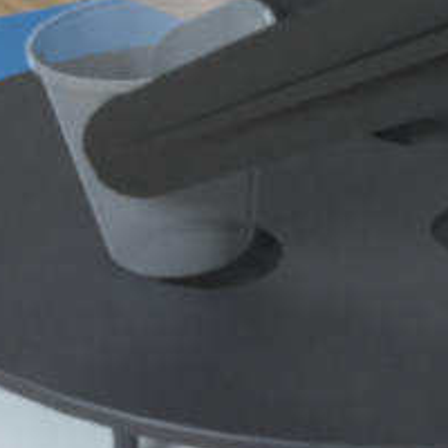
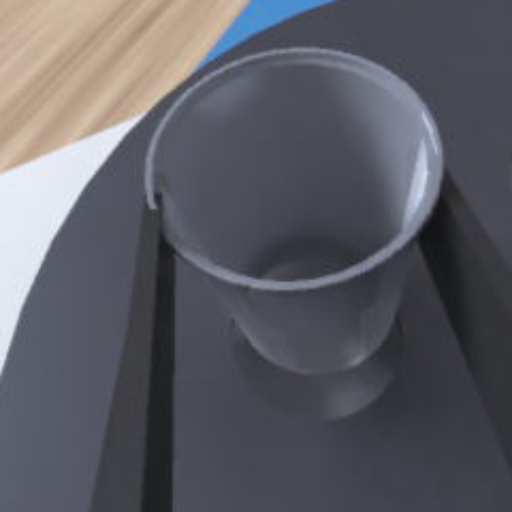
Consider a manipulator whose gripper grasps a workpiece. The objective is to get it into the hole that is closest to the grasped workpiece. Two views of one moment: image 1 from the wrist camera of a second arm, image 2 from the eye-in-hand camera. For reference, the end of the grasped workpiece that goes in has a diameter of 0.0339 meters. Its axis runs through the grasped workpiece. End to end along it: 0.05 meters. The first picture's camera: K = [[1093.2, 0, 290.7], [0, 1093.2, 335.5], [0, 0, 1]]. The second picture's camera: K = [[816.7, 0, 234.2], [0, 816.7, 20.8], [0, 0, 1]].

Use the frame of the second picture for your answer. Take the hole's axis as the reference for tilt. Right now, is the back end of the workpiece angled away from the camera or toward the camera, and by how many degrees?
Away from the camera, 4 degrees
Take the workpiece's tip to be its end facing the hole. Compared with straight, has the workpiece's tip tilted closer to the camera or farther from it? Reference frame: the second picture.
Closer to the camera.
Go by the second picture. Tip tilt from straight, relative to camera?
4° toward the camera.
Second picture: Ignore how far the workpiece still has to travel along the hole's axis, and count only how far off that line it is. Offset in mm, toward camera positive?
-6.2 mm
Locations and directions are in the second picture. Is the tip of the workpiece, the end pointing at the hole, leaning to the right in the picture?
Yes
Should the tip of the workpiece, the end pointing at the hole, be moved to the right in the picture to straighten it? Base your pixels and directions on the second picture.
No
